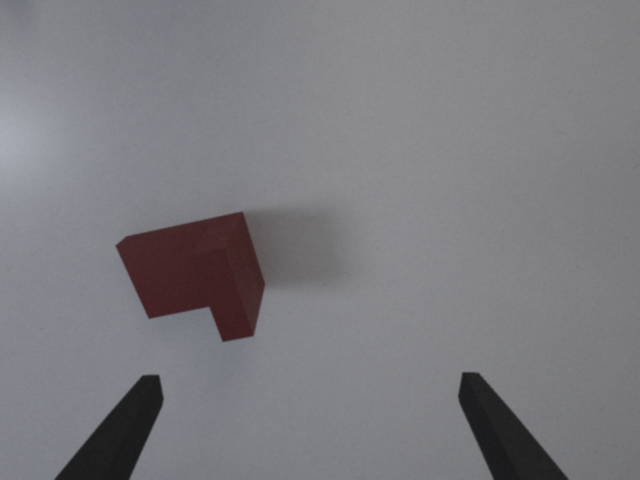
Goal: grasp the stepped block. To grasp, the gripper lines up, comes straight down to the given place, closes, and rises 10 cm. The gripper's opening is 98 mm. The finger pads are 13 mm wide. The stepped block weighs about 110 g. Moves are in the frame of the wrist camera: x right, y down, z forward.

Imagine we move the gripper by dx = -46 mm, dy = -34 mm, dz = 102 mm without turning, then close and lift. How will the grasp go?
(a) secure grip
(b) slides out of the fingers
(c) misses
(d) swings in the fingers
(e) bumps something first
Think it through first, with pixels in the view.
Open fingertips: (152, 263) and (319, 262)
Their height above the table: 37 mm
Way in: clear.
The fingers overlap it by 23 mm from their tips.
Width at the pads: 20 mm
Once gripped, the pads press on it head-on.
Weight: about 110 g
Center of mass: (207, 270), 22 mm horizontally from the middle of where it's gripped
The pads can hold that.
Answer: a

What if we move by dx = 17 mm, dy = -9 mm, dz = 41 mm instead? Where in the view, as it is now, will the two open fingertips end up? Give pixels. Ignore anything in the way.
(238, 330) and (464, 329)

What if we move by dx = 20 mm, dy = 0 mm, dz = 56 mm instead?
(252, 342) and (460, 341)
